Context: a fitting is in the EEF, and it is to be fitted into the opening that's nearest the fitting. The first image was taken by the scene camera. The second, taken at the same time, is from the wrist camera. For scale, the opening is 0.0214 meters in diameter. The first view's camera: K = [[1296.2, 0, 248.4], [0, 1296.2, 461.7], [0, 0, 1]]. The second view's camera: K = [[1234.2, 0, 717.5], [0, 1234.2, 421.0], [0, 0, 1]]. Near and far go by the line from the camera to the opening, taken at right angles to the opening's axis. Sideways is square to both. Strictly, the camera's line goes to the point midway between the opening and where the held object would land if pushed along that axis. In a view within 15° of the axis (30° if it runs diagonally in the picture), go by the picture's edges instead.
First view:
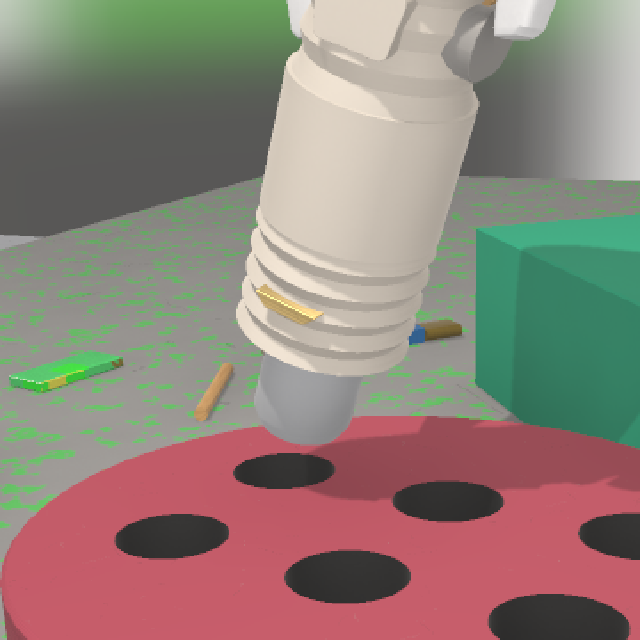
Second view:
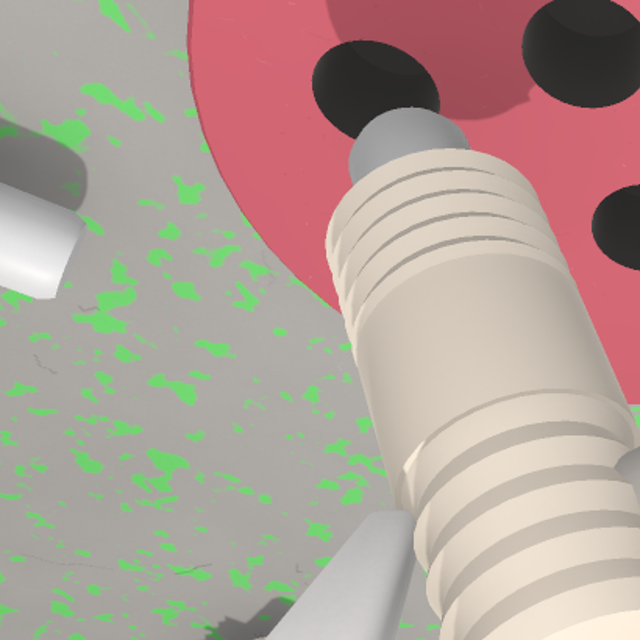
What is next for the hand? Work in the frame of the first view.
Swing the fitting's rear end 13° left and 17° to the far side, pivoting on its tip. Move the fitting 3.6 mm left and 6.2 mm to the far side. Then push it straight in.
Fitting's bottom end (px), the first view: x=300, y=420
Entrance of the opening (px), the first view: x=284, y=470
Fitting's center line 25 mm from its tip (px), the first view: x=326, y=313
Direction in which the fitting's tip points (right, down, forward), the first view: [-0.17, 0.79, 0.59]
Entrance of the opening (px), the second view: x=376, y=95
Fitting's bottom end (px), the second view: x=406, y=150
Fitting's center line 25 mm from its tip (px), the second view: x=441, y=250
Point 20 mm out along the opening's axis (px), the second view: x=353, y=169
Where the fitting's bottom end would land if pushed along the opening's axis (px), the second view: x=419, y=104
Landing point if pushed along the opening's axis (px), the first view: x=302, y=480
